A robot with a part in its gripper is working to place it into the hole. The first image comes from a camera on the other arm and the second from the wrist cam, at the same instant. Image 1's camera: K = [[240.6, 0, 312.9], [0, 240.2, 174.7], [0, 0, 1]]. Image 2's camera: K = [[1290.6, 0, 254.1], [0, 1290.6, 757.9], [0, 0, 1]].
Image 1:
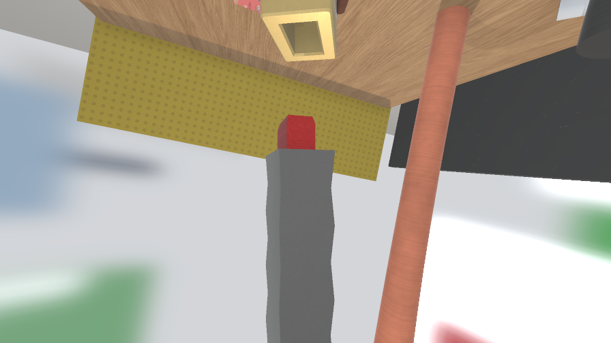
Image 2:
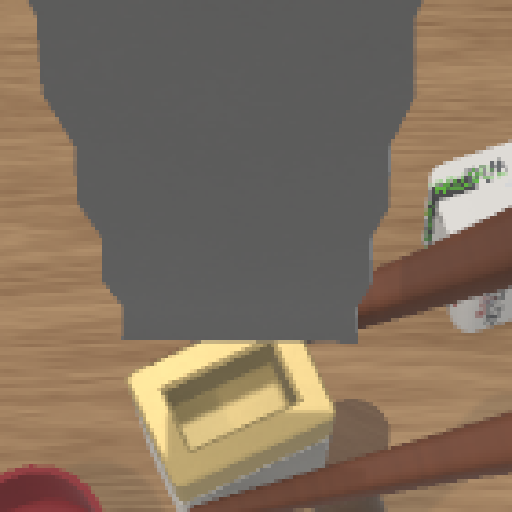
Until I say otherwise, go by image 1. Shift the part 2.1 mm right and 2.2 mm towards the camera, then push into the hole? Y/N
No. That move goes the wrong way. Roll the part 25° counterclockwise, as seen from its back end. Move the part 2.1 mm right and 2.2 mm away from the camera. Then push it straight in.

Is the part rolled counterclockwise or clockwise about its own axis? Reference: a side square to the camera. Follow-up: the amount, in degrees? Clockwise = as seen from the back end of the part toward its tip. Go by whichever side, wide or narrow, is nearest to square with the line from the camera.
13° clockwise

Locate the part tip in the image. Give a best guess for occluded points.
(294, 120)

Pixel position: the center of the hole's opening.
(303, 41)

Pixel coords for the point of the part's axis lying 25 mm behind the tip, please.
(294, 226)

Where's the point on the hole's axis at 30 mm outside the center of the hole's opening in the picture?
(303, 163)

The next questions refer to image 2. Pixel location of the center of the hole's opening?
(230, 394)

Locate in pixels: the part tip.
(242, 312)

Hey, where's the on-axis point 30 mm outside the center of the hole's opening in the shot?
(223, 301)

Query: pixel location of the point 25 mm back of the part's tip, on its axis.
(237, 205)

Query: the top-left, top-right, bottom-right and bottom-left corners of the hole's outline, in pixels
(164, 390), (270, 341), (297, 399), (190, 448)

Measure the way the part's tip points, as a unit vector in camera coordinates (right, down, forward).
[0.00, 0.01, 1.00]

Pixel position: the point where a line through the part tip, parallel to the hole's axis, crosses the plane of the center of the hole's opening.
(244, 373)

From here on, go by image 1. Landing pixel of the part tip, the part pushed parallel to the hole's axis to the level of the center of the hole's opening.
(295, 35)

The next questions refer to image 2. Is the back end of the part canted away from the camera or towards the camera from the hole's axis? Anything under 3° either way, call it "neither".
neither
